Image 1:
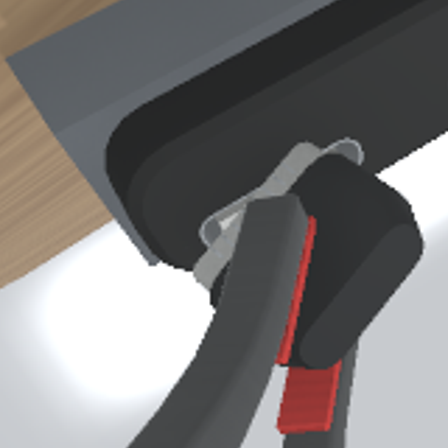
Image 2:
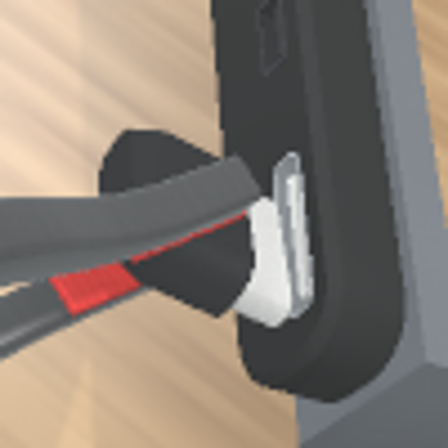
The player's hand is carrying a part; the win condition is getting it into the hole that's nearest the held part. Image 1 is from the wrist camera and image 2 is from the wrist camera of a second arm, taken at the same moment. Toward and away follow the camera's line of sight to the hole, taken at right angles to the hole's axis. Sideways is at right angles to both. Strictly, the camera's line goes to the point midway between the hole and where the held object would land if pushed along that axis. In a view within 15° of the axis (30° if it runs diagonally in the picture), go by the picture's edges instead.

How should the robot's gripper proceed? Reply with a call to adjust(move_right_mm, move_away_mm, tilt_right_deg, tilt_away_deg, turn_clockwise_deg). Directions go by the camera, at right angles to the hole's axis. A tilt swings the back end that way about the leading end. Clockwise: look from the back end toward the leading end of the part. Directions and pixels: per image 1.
adjust(5.0, 2.1, -11, 0, 17)
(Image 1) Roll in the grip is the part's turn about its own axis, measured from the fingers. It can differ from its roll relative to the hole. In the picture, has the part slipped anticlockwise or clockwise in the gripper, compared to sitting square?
anticlockwise
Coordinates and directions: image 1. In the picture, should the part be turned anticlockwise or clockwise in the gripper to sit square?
clockwise
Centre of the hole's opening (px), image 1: (284, 193)
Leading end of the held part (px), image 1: (256, 213)
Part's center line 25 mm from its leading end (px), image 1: (356, 291)
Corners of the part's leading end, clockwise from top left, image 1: (302, 135), (323, 155), (210, 290), (185, 274)
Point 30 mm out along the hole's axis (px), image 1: (375, 312)
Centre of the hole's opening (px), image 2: (292, 233)
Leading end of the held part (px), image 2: (275, 264)
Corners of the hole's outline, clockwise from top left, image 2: (273, 170), (296, 149), (313, 301), (287, 320)
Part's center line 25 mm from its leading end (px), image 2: (126, 192)
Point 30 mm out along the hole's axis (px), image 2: (117, 174)
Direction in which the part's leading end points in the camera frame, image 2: [0.80, 0.37, 0.47]
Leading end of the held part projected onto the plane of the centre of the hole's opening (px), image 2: (288, 268)
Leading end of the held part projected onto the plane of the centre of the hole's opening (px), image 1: (250, 204)
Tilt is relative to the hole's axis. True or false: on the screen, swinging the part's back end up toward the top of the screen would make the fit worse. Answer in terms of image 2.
True
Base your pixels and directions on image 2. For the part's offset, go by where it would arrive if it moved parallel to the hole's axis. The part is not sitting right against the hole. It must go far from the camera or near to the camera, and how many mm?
Far from the camera, by 2.0 mm.
